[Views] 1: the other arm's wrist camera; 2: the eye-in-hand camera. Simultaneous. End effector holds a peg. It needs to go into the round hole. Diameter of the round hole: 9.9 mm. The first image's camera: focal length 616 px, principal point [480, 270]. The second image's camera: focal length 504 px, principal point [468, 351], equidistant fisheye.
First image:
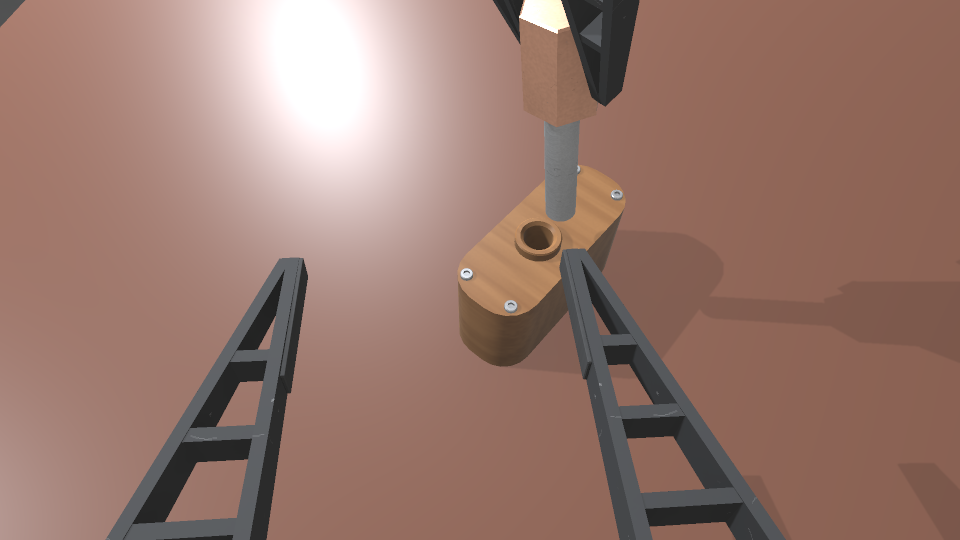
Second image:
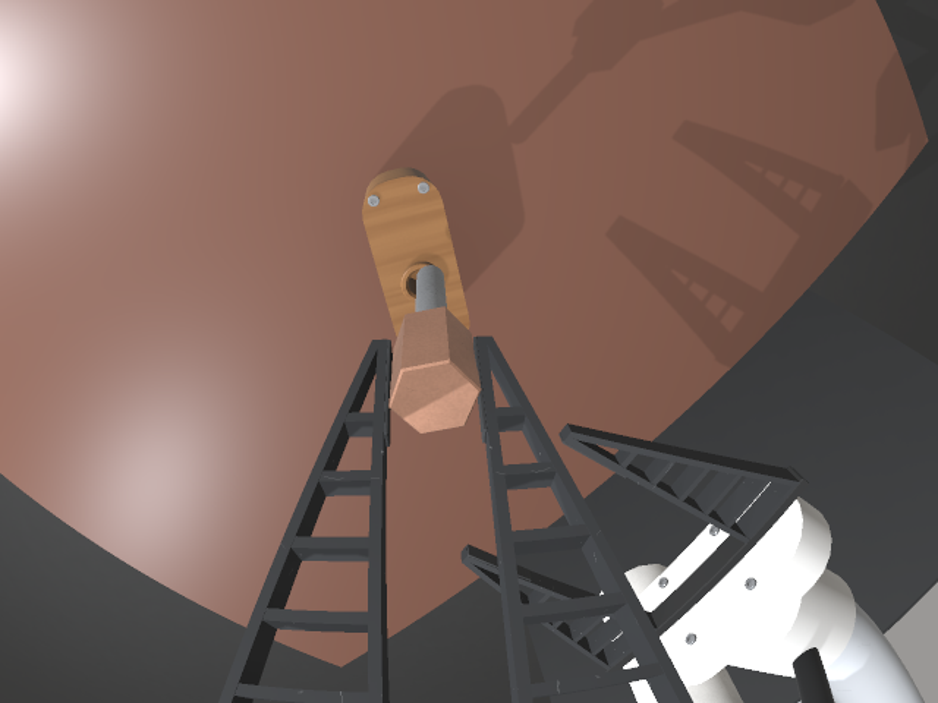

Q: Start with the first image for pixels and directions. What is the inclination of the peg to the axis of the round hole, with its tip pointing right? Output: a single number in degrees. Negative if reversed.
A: +6
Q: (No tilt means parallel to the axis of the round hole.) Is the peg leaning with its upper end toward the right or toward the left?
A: Its upper end is leaning toward the left.
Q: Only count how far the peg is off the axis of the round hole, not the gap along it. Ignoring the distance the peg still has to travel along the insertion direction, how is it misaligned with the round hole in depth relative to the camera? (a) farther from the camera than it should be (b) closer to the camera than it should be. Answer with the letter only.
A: a
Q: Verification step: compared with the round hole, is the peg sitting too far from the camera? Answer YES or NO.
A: YES
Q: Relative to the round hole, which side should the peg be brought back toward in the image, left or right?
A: Left
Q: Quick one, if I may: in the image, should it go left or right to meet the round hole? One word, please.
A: left
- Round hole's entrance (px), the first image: [538, 235]
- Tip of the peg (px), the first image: [560, 209]
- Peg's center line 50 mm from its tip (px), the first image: [562, 78]
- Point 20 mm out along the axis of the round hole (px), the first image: [545, 195]
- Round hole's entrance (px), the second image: [422, 284]
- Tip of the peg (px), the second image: [430, 278]
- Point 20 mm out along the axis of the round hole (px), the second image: [427, 303]
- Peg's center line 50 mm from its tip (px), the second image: [432, 352]
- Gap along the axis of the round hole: 11 mm
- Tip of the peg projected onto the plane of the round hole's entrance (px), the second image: [427, 268]
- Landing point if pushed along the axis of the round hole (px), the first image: [556, 231]
